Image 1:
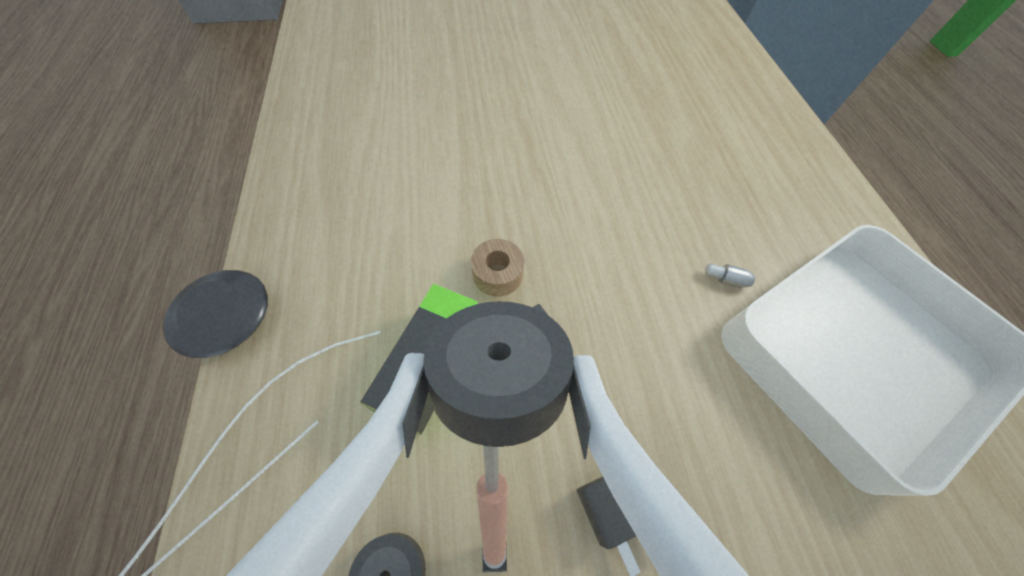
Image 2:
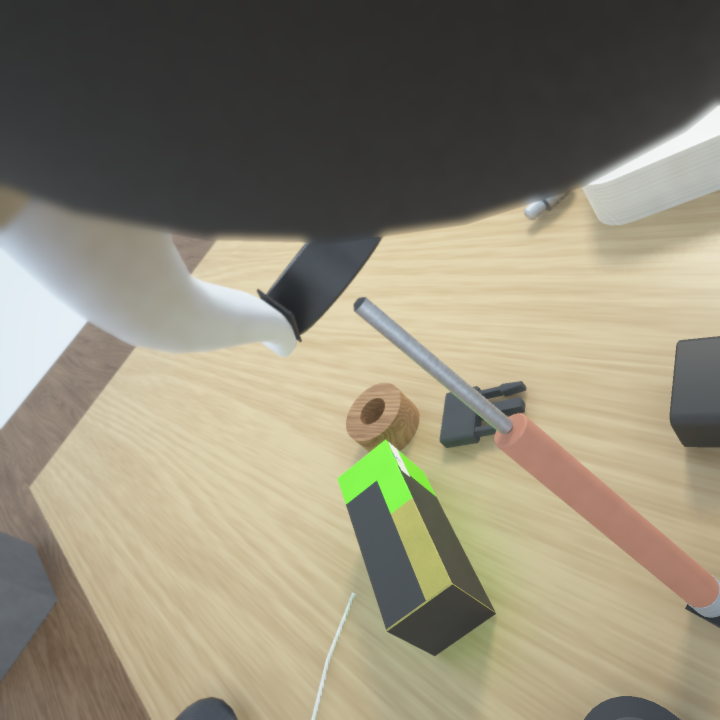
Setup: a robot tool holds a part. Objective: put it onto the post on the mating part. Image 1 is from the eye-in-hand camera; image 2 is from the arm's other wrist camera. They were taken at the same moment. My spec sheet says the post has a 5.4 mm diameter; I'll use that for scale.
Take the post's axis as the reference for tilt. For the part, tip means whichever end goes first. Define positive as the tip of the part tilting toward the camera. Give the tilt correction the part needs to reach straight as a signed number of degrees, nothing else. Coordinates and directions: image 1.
-2.3

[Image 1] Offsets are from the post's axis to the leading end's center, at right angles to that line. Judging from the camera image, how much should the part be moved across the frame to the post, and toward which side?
3.2 mm toward the left

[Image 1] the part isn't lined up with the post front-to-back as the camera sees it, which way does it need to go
forward, toward the camera

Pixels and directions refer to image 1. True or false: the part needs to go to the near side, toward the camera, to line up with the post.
True

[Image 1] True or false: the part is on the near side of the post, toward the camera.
False
